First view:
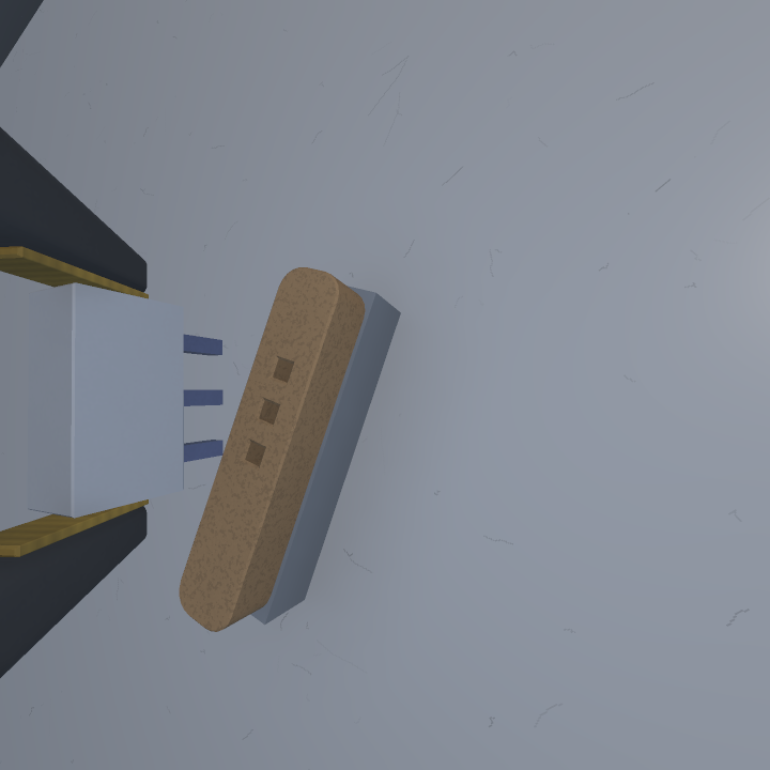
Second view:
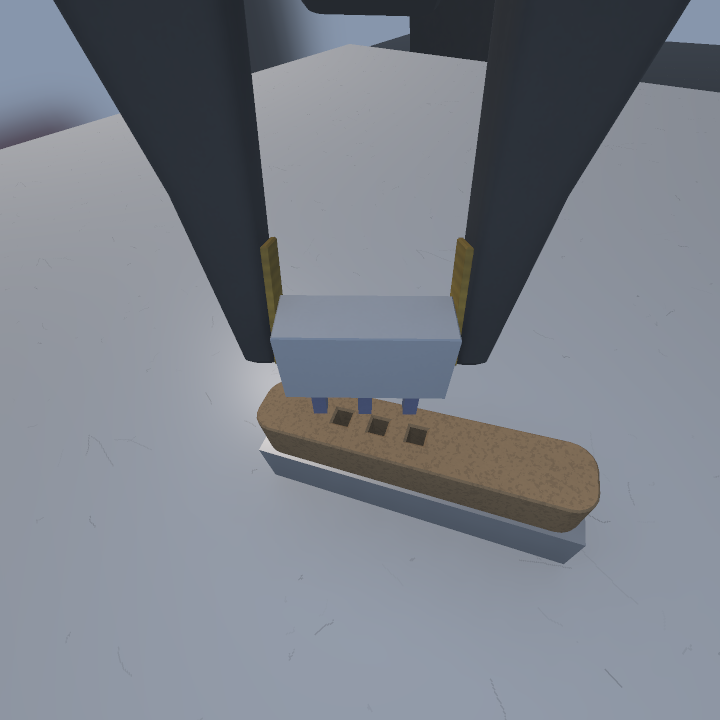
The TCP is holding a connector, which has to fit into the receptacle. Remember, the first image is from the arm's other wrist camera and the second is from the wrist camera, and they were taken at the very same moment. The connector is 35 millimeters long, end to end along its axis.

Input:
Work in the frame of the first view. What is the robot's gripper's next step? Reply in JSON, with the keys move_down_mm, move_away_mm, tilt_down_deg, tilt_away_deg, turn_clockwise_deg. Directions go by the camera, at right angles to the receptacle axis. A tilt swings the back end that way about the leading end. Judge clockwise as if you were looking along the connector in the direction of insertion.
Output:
{"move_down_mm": 2.3, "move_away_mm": -3.4, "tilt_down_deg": -6, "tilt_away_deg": -1, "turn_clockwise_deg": 18}
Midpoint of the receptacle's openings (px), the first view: (267,412)
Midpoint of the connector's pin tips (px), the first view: (217,397)
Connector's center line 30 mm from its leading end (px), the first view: (80,399)
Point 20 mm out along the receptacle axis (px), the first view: (209,406)
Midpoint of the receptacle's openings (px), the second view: (378,425)
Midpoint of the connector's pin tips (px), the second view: (365,408)
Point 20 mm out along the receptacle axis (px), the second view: (372,387)
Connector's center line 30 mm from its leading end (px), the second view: (365,332)
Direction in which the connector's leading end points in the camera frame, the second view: [0.01, 0.64, 0.77]
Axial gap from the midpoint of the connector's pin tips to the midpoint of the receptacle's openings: 14.8 mm
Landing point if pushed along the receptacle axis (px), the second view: (370,435)
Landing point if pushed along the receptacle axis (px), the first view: (258,402)
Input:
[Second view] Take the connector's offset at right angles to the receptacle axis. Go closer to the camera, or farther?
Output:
Farther.
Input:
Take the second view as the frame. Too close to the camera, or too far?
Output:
Too close.
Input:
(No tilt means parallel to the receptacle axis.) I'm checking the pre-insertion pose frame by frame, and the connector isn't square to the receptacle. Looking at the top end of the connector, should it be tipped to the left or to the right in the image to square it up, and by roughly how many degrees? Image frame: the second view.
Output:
To the left, about 6°
